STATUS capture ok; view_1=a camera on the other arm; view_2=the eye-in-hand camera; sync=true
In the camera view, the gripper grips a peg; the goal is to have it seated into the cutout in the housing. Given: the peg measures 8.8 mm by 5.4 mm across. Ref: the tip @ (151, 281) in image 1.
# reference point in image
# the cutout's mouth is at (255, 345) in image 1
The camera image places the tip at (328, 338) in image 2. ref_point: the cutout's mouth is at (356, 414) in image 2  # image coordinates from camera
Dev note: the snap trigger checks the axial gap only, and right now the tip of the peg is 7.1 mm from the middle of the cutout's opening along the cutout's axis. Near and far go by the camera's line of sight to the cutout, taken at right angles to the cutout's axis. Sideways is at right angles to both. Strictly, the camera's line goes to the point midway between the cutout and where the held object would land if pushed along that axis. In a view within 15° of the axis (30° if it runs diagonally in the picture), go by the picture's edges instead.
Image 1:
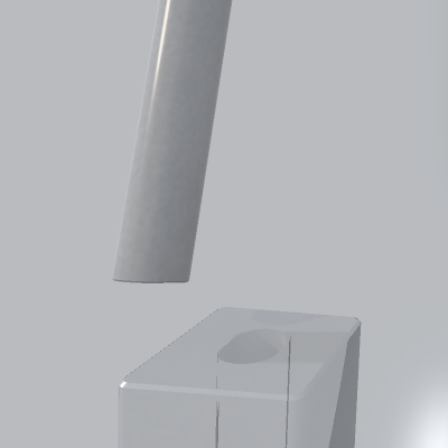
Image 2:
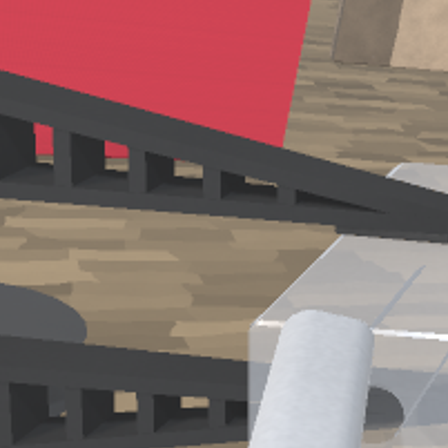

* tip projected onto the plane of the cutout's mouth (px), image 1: (151, 338)
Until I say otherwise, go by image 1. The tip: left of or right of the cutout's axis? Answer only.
left
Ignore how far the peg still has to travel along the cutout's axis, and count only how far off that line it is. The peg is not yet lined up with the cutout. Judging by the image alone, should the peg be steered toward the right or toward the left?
Toward the right
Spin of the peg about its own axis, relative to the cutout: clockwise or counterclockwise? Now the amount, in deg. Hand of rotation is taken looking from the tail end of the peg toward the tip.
clockwise, 17°
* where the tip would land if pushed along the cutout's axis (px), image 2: (354, 307)
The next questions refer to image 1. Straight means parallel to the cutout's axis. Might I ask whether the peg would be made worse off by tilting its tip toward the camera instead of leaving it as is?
Yes
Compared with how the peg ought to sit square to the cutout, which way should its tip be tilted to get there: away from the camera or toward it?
Away from the camera
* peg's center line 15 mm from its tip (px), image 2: (312, 412)
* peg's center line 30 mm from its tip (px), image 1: (191, 35)
